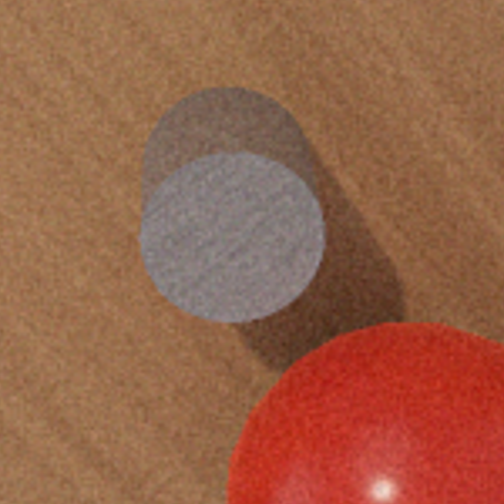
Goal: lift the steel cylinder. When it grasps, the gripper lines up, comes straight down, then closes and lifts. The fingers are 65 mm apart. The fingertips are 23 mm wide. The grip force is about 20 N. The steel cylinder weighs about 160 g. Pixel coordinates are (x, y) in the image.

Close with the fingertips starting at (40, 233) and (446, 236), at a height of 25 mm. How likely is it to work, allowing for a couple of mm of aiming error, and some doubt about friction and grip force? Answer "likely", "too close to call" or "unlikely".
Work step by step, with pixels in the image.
Way in: clear.
The fingers overlap it by 6 mm from their tips.
Width at the pads: 28 mm
Once gripped, the pads press on it head-on.
Weight: about 160 g
Center of mass: (229, 201), 2 mm horizontally from the middle of where it's gripped
The pads can hold that.
Answer: likely
